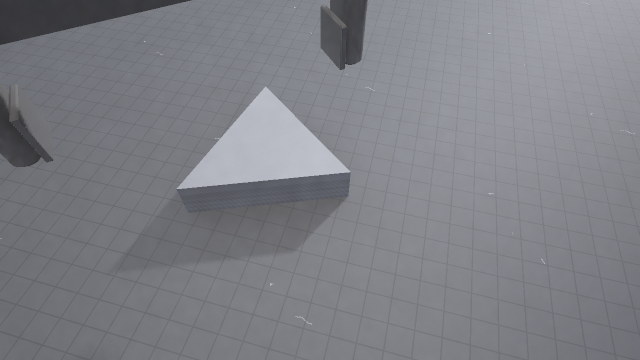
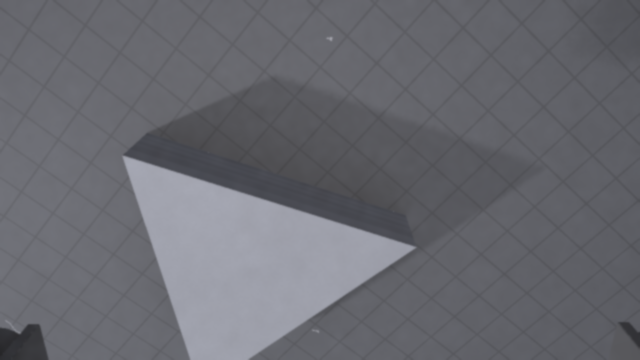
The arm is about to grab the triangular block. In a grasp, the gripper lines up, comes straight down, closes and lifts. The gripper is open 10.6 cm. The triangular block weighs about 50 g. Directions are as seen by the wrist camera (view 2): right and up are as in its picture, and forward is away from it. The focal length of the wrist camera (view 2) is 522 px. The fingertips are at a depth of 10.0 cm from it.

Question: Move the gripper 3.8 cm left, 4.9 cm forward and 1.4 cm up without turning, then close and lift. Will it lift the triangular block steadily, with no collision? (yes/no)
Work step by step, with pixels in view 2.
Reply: Open fingertips: (6, 251) and (378, 249)
Their height above the table: 1.5 cm
Way in: a finger hits the triangular block at (382, 236).
Answer: no

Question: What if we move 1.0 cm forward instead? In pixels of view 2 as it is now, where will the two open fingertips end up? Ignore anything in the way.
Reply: (74, 344) and (581, 343)

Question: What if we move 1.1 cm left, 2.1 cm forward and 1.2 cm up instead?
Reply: (51, 276) and (509, 274)
